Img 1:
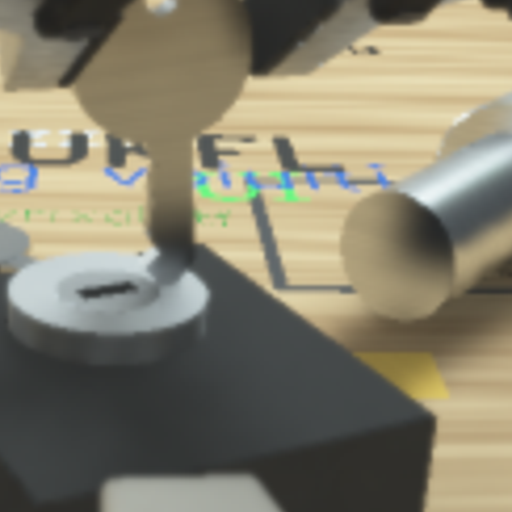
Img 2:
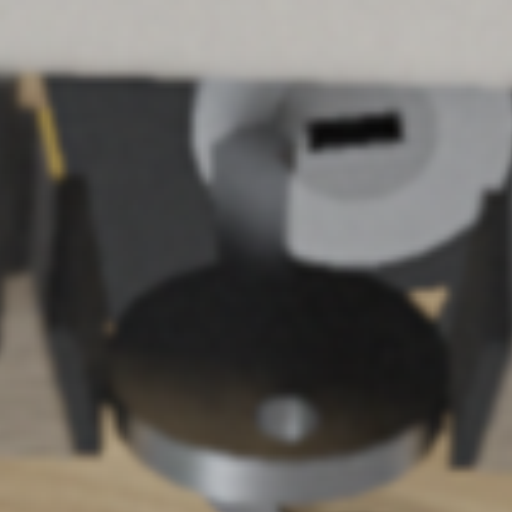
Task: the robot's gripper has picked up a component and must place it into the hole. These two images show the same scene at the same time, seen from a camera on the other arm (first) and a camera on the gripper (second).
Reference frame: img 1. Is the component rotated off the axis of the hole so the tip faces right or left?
right
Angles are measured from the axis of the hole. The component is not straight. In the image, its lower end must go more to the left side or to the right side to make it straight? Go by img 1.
left
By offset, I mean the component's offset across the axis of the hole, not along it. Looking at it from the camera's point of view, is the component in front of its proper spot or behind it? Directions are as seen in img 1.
behind
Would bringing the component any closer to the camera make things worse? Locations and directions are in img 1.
No
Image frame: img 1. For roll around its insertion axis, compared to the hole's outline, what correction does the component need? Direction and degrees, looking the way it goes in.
Counterclockwise 9°
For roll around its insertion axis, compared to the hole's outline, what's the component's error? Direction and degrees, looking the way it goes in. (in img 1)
Clockwise 9°
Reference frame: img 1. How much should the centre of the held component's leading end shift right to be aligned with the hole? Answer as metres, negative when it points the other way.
-0.007
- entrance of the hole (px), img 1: (107, 290)
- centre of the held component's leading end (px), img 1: (166, 281)
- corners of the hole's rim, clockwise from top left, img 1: (75, 290), (129, 281), (140, 290), (85, 299)
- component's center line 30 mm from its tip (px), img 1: (159, 55)
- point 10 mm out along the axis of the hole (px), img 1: (111, 216)
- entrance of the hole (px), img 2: (354, 131)
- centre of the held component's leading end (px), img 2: (253, 137)
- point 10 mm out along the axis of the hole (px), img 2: (356, 201)
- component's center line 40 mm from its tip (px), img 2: (287, 462)
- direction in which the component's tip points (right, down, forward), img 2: [-0.06, -0.60, 0.80]
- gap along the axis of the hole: 0.000 m
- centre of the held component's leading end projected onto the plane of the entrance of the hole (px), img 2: (253, 136)
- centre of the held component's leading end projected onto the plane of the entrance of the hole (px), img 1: (166, 283)
